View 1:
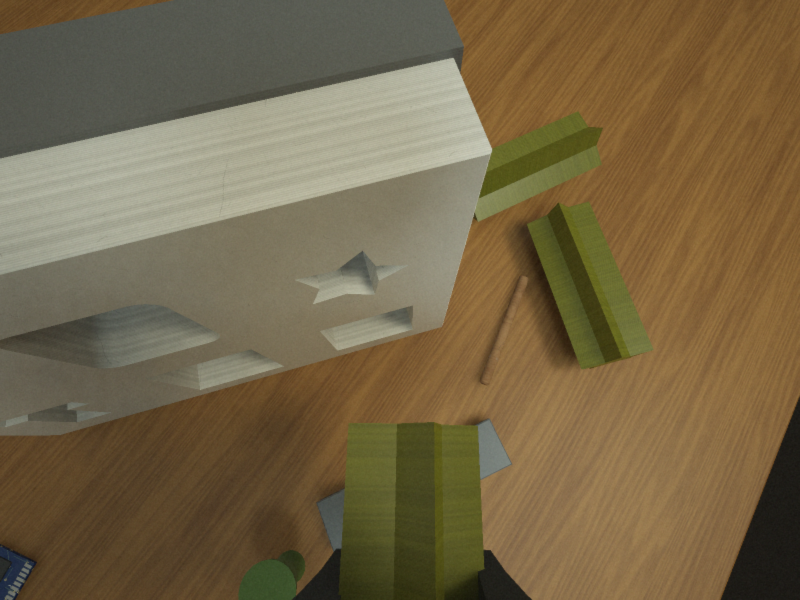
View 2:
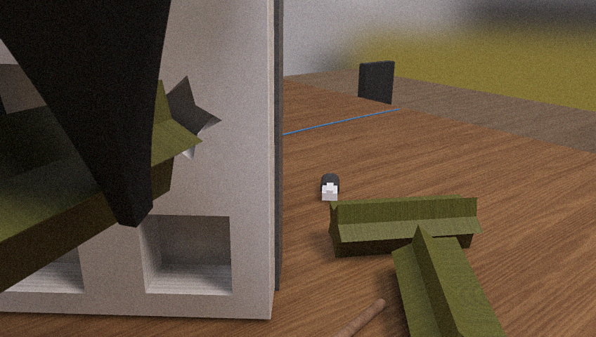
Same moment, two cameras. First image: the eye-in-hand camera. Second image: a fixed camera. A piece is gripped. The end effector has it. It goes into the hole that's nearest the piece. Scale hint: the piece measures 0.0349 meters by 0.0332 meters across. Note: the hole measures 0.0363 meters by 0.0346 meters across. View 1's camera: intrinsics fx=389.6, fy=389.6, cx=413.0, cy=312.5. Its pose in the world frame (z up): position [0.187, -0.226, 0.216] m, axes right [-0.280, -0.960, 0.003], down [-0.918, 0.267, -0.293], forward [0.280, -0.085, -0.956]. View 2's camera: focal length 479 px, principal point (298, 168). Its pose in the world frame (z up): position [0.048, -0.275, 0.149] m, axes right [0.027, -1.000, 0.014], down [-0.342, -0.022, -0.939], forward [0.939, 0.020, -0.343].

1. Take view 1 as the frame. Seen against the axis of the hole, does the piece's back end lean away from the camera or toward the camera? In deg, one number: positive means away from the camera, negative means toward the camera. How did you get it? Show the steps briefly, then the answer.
If it were straight, the piece would be seen about 89° from end-on
It's seen about 87° from end-on
Its back end leans 89 - 87 = 2° toward the camera, so its tip points away from the camera
Answer: -2

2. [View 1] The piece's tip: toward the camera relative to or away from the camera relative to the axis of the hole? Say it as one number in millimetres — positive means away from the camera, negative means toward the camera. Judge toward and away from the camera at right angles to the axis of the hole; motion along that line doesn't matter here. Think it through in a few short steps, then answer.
View 1: tip at (409, 425), hole at (351, 280)
View 2: tip at (150, 135), hole at (175, 119)
Let g be the gap along the axis, d the offset away from view 1's camera, and s the offset to the right in view 1
s ≈ 5.4 mm
In view 1 it looks 41.4 mm out along the axis: 0.92 g + 0.39 d - 0.01 s = 41.4
In view 2 it looks -1.7 mm across the axis (down is positive): 0.73 d + 0.69 s = -1.7
Solving: g = 48.2 mm, d = -7.4 mm
Answer: -7.4

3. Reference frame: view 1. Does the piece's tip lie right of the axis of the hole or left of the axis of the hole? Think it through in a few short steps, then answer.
Tip at (409, 425), hole at (351, 280)
Gap along the axis ≈ 48.3 mm
Pushed straight in, it lands at (365, 266)
Its miss has a component of 17.2 px right
Scale that way ≈ 3.22 px/mm
Offset = 17.2 / 3.22 = 5.3 mm
Answer: Right
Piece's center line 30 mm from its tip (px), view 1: (408, 552)
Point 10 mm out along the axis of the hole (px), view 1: (359, 308)
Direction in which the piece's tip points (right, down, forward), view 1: [0.01, -0.95, 0.32]
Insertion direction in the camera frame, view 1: [-0.28, -0.92, 0.28]
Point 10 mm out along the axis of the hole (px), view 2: (168, 125)
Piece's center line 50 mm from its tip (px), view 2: (11, 189)
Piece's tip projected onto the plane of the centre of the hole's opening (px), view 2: (188, 102)
